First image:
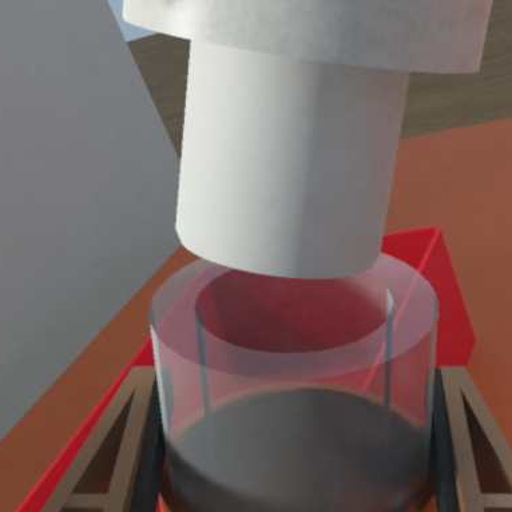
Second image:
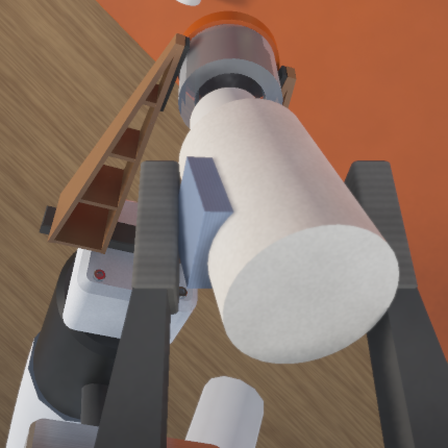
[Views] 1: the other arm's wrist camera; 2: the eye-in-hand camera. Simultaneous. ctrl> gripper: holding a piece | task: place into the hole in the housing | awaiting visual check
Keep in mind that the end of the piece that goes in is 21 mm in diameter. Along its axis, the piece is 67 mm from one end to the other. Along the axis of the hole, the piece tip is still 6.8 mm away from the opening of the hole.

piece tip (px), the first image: (277, 248)
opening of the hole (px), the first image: (293, 301)
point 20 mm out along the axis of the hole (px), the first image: (287, 118)
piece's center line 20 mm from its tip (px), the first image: (302, 43)
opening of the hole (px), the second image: (230, 103)
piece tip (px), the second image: (225, 118)
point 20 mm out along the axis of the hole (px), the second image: (233, 146)
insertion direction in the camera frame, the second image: [0.00, -0.55, 0.83]
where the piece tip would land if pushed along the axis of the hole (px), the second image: (224, 104)
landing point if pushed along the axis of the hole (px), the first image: (280, 306)
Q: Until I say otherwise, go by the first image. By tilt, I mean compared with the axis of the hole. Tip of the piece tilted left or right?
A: Left
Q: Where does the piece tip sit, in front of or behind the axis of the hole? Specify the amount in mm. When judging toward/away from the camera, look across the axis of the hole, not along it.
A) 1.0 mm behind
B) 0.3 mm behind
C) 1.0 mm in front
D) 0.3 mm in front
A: C
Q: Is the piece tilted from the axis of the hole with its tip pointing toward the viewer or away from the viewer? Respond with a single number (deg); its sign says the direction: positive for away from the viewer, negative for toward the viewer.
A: -10
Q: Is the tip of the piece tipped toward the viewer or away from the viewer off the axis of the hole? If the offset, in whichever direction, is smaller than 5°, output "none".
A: toward
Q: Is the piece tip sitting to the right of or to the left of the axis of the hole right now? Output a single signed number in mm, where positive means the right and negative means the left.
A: -1.5
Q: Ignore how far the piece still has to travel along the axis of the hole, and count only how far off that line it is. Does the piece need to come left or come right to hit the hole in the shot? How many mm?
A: Right, 1.5 mm
